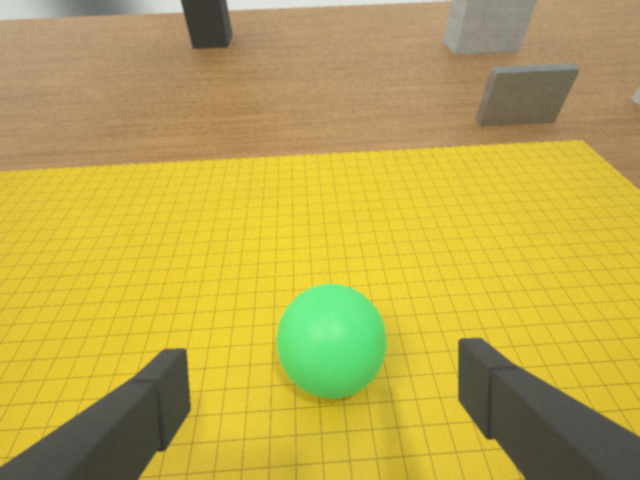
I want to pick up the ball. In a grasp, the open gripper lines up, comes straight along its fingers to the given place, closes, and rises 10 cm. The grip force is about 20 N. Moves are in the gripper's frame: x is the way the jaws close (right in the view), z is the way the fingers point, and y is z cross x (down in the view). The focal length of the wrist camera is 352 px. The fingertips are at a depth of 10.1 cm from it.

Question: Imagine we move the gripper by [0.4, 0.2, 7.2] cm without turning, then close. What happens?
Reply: It's held firmly, and lifts cleanly.

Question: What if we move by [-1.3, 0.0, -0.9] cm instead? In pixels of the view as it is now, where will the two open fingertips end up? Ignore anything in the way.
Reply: [129, 397] and [422, 387]

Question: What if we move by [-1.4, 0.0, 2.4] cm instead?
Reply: [175, 347] and [391, 340]
